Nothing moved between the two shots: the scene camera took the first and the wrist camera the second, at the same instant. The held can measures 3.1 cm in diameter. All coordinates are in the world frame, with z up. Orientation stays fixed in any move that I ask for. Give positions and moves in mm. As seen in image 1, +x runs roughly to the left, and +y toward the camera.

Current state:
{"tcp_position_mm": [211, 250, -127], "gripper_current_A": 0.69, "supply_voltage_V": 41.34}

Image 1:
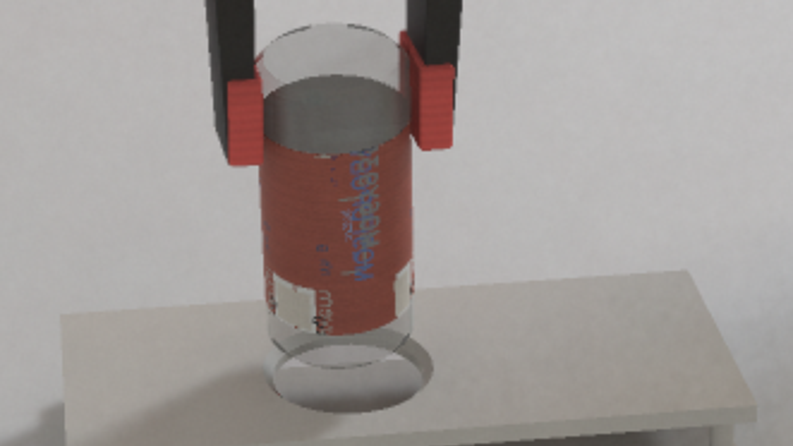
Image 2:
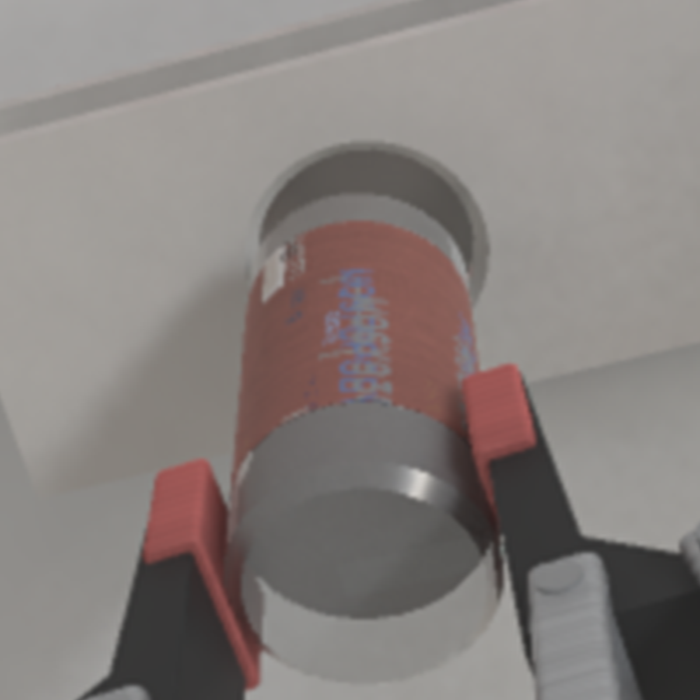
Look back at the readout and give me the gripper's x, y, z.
[211, 250, -127]

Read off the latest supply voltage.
41.34 V
